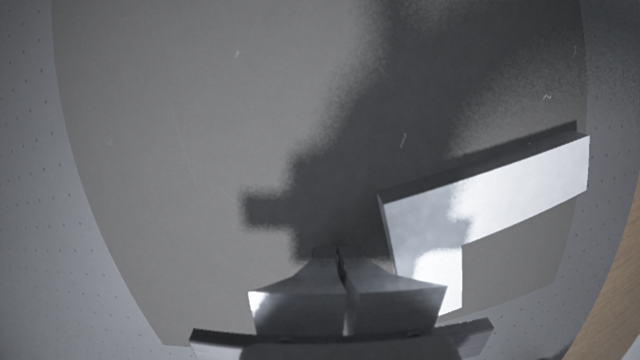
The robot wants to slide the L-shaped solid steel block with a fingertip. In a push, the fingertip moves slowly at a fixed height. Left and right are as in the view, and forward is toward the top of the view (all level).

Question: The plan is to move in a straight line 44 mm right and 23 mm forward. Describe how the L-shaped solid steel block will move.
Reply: It slides, and turns clockwise by about 15° (seen from above).
